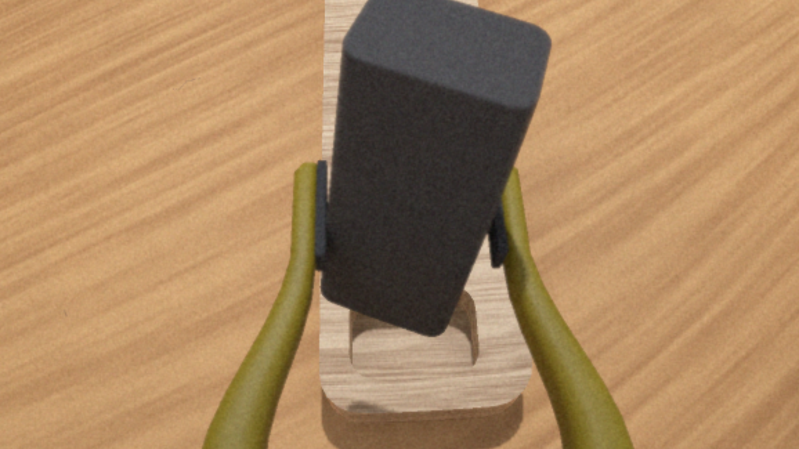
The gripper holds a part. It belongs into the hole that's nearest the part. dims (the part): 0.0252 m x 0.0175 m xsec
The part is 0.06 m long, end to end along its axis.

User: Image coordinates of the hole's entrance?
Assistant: (413, 331)

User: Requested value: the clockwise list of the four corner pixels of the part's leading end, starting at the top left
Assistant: (348, 227), (466, 268), (442, 342), (314, 296)

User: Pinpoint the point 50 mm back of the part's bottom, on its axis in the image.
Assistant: (438, 98)

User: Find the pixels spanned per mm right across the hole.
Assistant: 3.9

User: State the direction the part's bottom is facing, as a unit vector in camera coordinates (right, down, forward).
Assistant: [-0.07, 0.74, 0.67]

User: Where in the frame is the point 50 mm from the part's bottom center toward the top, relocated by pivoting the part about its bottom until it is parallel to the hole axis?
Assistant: (390, 143)

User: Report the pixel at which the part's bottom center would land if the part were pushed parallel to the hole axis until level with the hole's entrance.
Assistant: (394, 348)

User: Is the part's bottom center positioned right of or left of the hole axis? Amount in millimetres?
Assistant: left, 4.8 mm

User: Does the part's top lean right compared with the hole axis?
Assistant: yes

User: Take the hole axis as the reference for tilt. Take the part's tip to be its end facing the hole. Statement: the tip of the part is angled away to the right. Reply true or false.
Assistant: false

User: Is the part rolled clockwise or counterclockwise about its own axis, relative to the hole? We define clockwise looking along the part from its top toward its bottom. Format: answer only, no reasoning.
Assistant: clockwise

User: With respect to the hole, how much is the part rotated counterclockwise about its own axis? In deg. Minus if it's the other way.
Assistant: -21

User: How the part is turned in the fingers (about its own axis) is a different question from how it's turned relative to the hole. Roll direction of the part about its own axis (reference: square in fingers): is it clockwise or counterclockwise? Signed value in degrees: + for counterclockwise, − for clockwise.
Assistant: -21

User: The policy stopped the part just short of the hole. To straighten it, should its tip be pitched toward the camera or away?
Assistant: Its tip should be pitched away from the camera.

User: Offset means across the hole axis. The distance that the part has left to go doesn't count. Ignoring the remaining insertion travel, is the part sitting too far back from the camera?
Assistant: No.

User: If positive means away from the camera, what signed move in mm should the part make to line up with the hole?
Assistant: +4.8 mm

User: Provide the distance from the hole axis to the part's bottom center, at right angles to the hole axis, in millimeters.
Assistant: 6.8 mm
